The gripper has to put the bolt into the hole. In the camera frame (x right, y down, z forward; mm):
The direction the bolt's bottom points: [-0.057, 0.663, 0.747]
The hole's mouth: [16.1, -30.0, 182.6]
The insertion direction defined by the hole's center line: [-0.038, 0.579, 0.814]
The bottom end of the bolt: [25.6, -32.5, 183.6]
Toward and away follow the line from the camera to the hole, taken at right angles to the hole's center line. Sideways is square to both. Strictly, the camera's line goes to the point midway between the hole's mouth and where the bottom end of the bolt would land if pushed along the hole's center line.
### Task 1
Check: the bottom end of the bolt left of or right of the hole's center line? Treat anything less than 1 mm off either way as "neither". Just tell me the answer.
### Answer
right
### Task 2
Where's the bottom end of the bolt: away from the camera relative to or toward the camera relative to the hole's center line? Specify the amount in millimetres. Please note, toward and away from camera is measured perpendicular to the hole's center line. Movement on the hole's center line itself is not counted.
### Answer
away, 4.4 mm
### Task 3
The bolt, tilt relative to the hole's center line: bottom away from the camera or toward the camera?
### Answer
toward
